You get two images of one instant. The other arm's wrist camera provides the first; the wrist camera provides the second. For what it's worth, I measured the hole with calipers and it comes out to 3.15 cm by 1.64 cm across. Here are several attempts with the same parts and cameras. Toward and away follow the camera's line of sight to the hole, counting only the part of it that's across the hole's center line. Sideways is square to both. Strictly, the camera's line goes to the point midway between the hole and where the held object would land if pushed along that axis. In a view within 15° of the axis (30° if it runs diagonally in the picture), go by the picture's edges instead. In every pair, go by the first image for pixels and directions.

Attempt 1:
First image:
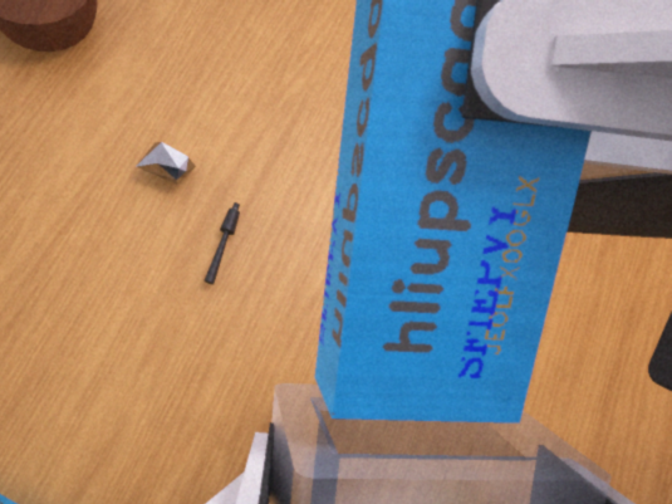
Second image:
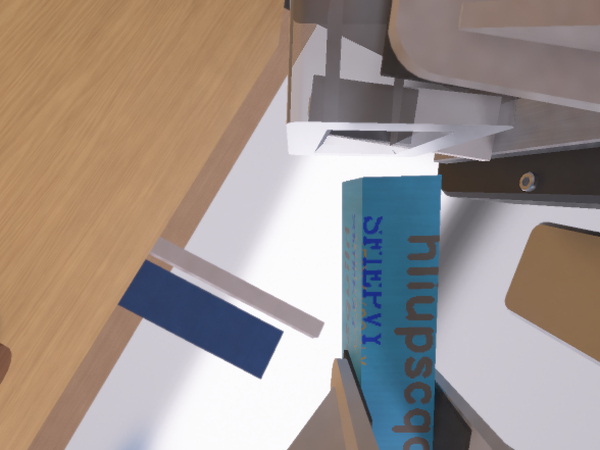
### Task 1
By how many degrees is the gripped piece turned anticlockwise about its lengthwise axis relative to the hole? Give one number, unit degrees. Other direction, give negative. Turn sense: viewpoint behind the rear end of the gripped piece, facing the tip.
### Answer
0
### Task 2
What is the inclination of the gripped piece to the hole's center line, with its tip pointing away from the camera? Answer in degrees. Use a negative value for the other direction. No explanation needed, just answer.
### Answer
3
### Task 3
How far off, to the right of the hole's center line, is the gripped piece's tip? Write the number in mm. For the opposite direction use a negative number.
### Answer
-1.9
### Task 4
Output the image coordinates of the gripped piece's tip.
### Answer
(410, 399)
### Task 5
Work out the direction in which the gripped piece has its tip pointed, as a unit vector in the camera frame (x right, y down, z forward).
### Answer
[-0.08, 0.96, 0.27]

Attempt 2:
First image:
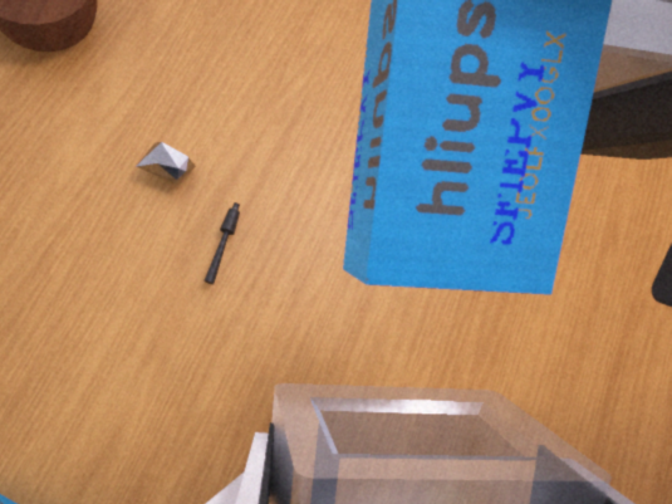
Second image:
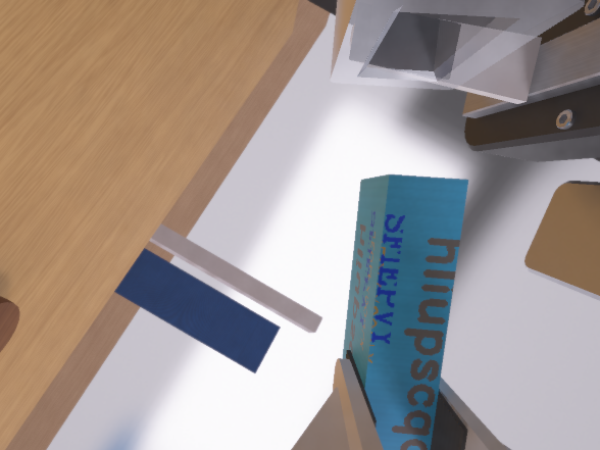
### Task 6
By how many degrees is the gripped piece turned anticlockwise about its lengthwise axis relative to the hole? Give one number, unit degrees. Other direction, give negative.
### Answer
0
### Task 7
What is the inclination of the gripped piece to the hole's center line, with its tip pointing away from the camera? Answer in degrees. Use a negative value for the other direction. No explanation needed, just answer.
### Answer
0
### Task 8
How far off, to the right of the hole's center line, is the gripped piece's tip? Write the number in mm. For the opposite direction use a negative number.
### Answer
0.0
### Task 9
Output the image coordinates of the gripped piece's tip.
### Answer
(439, 281)
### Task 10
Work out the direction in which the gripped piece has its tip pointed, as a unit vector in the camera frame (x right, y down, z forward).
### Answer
[-0.07, 0.97, 0.22]

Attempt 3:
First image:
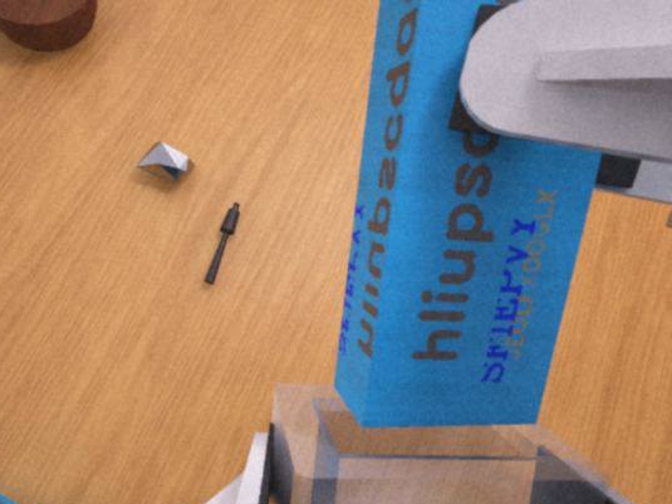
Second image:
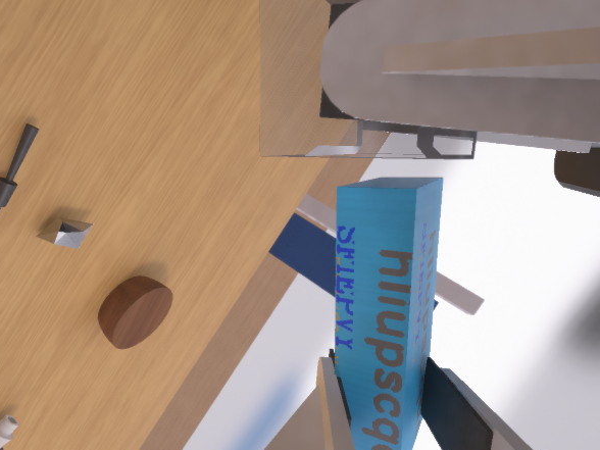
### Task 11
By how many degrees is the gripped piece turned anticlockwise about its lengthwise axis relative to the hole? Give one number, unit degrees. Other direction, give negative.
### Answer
5
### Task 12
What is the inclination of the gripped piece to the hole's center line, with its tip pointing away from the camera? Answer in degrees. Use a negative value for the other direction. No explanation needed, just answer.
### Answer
2
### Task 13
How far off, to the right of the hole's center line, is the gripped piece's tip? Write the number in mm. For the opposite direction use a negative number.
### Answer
1.3
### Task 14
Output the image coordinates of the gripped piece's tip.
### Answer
(429, 404)
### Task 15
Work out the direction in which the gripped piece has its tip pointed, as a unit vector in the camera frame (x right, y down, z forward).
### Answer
[-0.08, 0.96, 0.25]

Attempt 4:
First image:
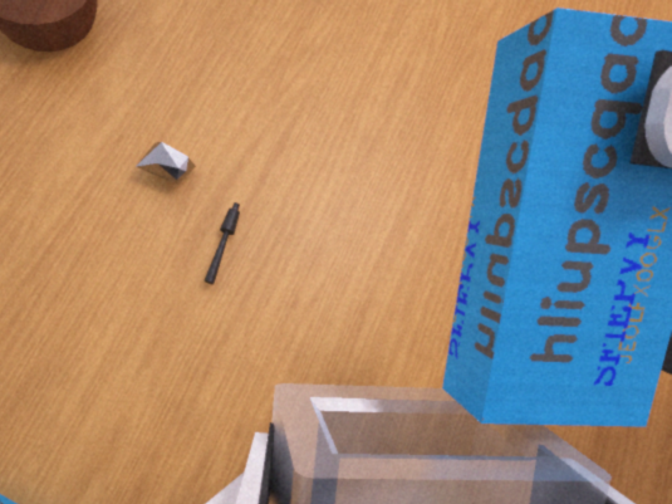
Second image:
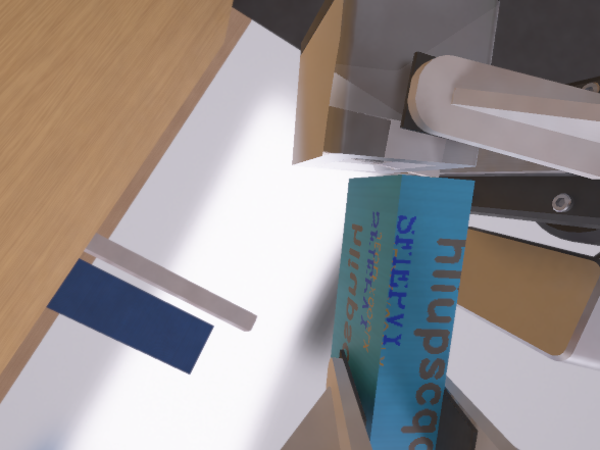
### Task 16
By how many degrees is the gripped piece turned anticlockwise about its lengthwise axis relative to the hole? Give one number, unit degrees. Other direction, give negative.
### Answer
0
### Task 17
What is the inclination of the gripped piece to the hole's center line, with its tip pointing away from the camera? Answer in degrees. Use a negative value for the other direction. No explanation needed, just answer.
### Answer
0
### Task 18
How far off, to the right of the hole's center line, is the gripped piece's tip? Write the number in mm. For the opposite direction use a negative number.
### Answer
18.2
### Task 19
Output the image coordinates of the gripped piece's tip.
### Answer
(537, 406)
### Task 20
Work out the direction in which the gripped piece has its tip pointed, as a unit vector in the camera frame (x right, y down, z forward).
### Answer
[-0.07, 0.97, 0.22]

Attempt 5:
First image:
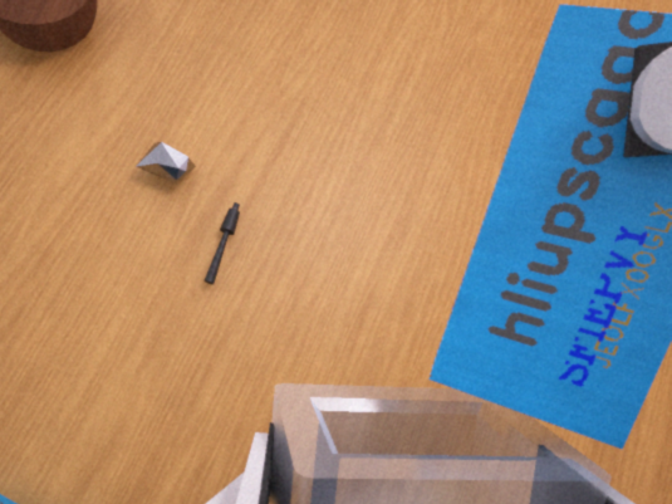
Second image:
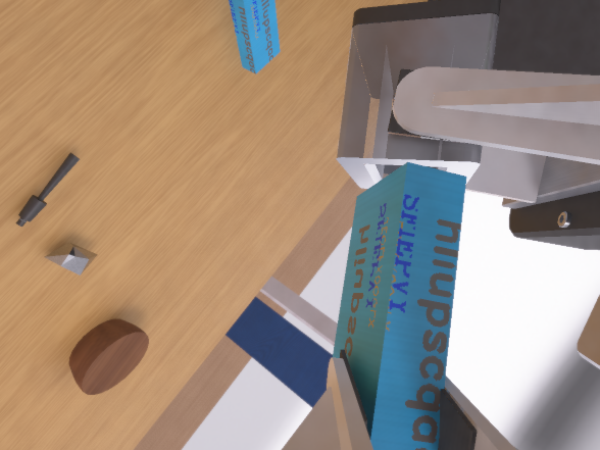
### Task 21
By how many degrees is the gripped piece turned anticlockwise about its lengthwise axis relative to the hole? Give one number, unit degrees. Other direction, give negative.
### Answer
-28
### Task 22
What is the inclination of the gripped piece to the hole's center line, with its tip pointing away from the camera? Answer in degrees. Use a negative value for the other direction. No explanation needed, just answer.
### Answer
-5
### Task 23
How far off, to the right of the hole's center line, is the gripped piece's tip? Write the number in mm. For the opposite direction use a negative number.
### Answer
14.5
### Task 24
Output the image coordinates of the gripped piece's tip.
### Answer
(514, 400)
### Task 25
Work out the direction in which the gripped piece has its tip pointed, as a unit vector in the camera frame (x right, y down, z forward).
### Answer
[-0.25, 0.95, 0.20]
